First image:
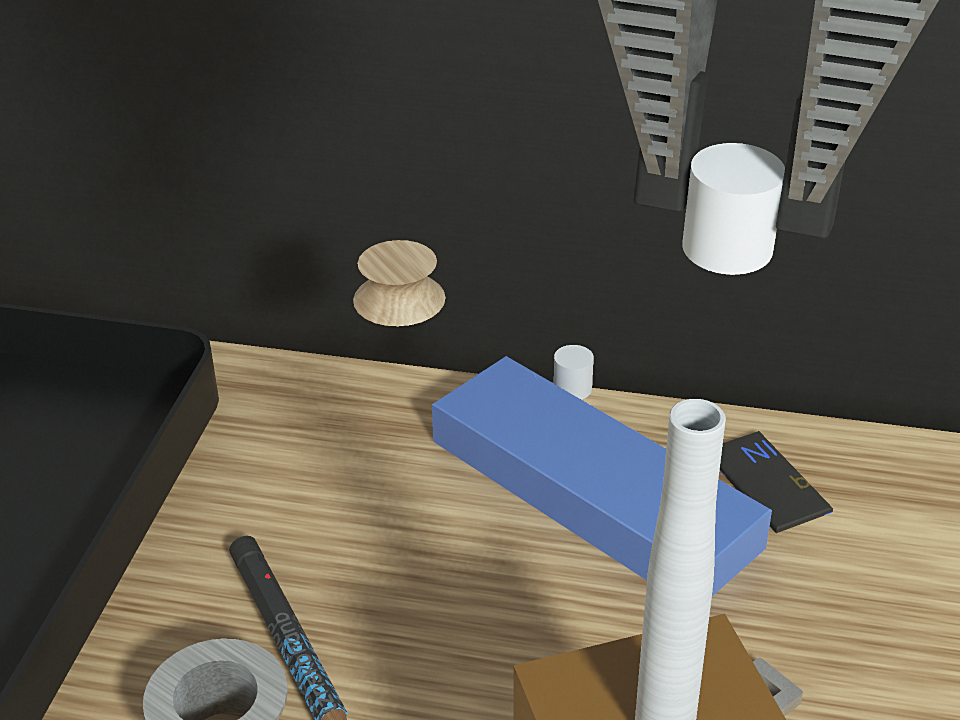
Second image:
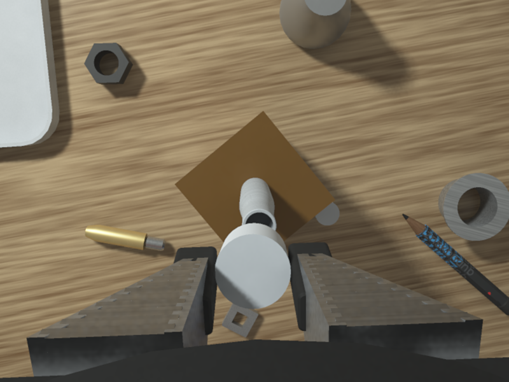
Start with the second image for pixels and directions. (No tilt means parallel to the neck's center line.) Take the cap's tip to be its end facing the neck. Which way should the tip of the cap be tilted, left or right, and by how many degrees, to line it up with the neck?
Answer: Left, 2 degrees
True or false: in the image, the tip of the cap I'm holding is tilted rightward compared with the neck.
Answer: True
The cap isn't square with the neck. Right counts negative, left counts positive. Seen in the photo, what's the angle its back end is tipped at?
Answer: 2°
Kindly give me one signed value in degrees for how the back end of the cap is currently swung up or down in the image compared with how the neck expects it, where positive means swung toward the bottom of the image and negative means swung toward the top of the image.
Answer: -2°
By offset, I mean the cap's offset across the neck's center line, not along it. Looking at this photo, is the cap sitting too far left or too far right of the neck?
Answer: It's sitting too far left.
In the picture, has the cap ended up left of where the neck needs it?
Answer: Yes
